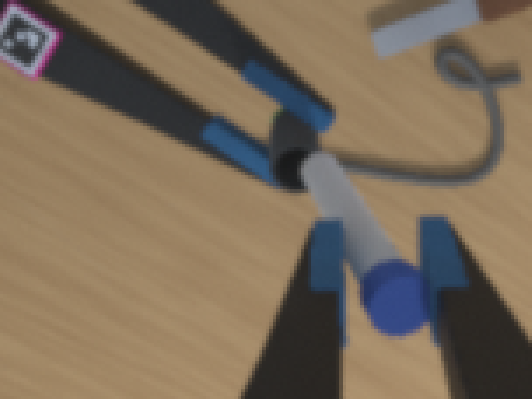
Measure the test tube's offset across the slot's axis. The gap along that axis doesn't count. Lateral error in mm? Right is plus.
6.3 mm
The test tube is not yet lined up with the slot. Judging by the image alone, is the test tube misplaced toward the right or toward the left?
Toward the right
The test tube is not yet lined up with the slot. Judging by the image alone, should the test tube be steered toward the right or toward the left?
Toward the left
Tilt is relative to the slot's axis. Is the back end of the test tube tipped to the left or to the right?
right
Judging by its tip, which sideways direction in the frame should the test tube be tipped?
Right
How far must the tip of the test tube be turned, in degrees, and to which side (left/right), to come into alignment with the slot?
9 degrees, right
